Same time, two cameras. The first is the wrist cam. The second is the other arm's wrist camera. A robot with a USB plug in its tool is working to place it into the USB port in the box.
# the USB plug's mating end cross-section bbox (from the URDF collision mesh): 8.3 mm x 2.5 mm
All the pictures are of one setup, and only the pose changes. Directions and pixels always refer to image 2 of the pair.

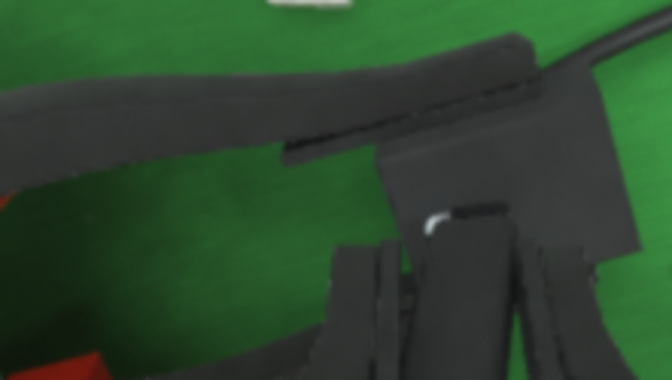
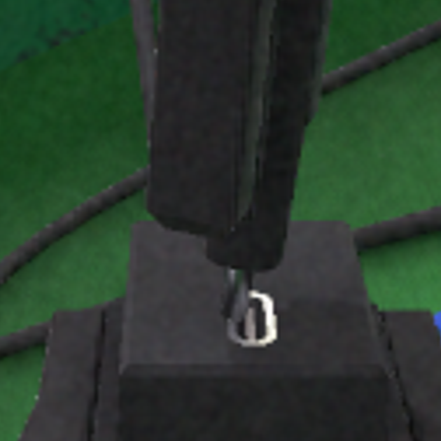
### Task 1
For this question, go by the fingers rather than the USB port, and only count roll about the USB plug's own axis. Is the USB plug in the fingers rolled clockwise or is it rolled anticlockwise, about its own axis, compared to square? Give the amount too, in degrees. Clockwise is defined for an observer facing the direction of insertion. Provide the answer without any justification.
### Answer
12.7° anticlockwise
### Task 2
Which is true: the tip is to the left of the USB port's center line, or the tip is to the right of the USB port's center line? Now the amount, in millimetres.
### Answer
1.5 mm left
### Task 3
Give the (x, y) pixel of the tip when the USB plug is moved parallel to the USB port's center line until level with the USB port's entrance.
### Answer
(235, 303)

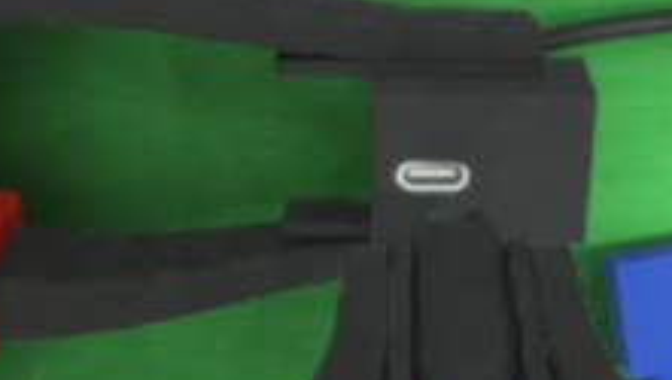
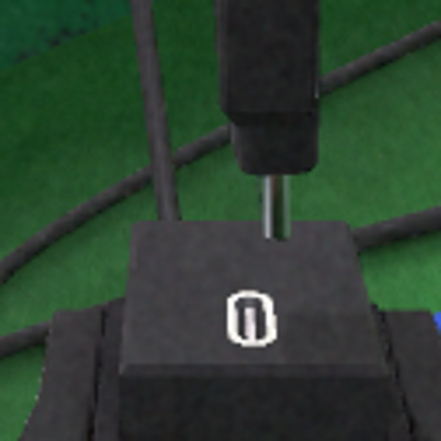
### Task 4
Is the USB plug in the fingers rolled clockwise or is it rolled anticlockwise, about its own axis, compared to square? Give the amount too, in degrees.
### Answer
3.5° anticlockwise
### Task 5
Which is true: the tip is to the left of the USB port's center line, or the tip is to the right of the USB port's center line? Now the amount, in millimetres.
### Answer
1.8 mm right
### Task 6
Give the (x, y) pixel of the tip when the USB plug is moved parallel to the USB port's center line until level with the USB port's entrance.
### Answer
(270, 304)
